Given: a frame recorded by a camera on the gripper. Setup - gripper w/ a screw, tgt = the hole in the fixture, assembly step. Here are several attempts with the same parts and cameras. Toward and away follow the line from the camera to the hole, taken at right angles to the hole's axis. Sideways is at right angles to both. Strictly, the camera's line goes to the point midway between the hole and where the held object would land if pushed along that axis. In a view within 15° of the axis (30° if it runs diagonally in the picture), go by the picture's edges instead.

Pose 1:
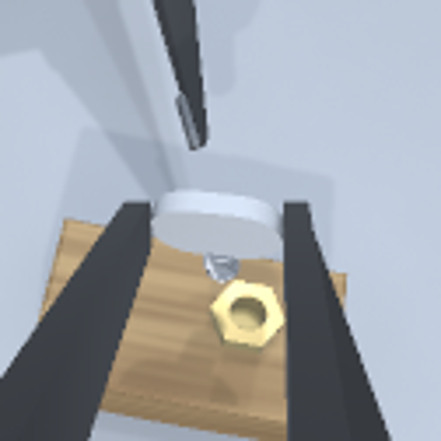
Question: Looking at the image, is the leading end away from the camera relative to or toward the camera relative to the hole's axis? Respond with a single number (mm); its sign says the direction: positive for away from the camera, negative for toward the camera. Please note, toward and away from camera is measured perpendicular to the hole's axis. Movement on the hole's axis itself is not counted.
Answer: 3.0
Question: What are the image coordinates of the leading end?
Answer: (222, 265)
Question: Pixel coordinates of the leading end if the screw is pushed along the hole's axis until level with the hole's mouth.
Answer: (215, 287)
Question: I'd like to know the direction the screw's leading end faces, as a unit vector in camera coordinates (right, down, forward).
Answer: [0.00, 0.54, 0.84]

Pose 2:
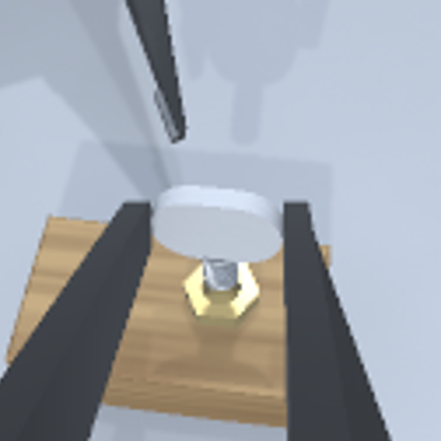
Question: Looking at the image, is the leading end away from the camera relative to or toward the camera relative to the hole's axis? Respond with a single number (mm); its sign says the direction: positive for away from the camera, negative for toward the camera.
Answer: -1.4
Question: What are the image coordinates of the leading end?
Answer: (221, 276)
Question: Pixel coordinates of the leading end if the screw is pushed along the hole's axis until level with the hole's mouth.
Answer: (223, 292)
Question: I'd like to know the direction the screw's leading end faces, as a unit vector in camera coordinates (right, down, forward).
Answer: [-0.01, 0.65, 0.76]

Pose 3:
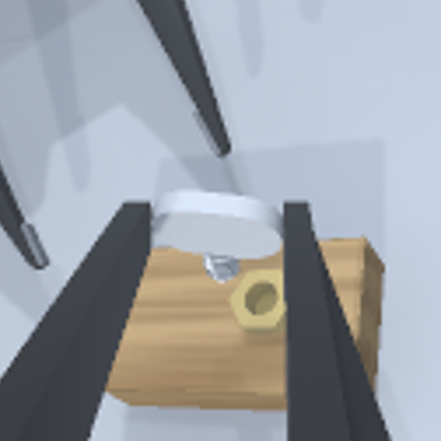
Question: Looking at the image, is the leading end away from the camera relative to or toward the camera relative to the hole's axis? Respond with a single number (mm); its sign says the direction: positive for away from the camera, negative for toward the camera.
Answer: -2.9
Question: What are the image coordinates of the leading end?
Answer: (222, 265)
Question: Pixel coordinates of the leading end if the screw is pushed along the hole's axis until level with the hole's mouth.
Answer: (266, 307)
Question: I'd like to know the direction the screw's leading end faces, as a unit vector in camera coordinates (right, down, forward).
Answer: [0.00, 0.54, 0.84]

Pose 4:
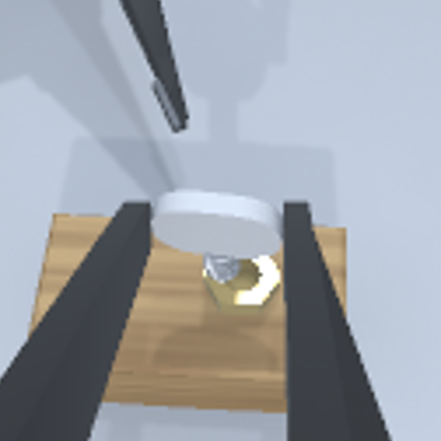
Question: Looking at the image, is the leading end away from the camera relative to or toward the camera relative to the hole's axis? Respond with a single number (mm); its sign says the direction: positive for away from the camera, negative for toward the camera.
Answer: 0.9
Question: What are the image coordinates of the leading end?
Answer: (222, 265)
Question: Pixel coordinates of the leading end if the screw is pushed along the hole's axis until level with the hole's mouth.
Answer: (222, 271)
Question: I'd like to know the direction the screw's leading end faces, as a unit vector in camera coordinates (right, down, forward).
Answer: [0.00, 0.54, 0.84]

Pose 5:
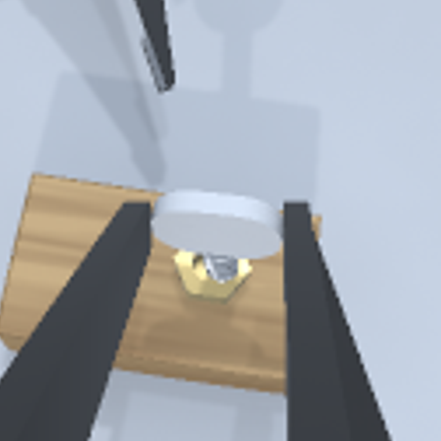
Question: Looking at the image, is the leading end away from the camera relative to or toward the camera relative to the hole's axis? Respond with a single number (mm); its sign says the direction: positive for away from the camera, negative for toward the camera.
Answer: -1.7
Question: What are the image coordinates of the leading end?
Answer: (222, 265)
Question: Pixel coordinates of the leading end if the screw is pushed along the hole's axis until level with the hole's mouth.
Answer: (222, 271)
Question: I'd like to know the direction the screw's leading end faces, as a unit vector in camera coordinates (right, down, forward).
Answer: [0.00, 0.54, 0.84]

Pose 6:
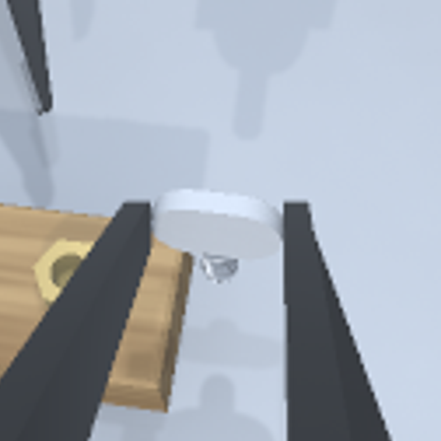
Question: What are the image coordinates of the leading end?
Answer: (220, 267)
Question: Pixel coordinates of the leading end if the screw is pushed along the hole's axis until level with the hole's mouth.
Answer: (220, 270)
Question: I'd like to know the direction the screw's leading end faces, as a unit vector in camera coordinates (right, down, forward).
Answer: [-0.03, 0.55, 0.83]

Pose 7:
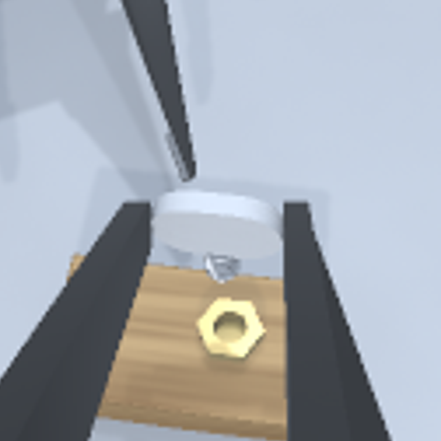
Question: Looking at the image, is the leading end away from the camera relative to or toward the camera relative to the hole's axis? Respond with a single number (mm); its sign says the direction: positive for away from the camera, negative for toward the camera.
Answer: 0.0
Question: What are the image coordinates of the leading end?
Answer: (222, 265)
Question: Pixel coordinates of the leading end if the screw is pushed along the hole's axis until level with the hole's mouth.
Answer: (230, 327)
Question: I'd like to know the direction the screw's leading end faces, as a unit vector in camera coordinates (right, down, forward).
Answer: [0.00, 0.54, 0.84]

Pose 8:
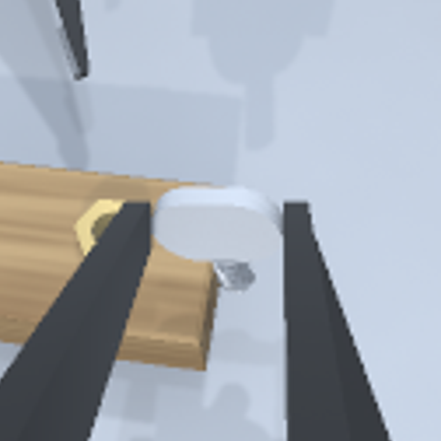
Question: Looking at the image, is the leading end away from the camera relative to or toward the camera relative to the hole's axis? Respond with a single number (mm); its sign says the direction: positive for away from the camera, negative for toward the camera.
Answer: -19.3
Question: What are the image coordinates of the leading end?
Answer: (237, 278)
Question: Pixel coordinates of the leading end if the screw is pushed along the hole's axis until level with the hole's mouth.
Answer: (237, 280)
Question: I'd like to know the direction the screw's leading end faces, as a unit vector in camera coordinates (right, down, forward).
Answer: [0.18, 0.67, 0.72]
